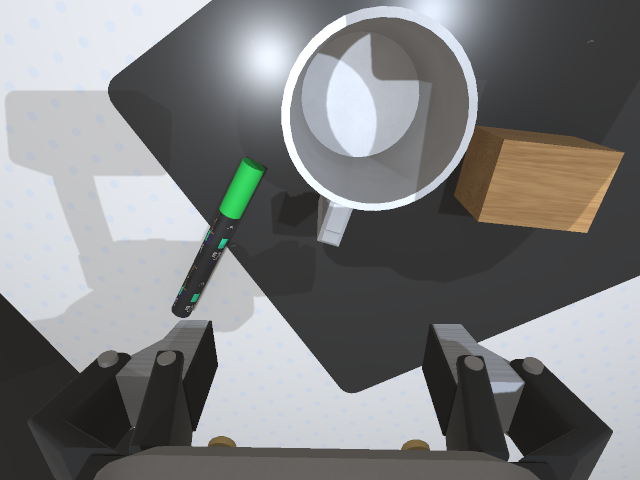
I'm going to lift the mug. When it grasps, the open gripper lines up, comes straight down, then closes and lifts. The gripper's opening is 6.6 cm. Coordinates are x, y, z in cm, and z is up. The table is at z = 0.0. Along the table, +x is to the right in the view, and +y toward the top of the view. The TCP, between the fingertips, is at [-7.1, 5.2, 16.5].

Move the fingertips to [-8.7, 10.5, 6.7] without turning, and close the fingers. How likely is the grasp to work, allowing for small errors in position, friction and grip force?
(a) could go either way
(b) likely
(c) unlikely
b

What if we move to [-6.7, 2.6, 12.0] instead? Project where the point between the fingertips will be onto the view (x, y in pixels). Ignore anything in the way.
[330, 321]

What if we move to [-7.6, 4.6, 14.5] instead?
[305, 319]
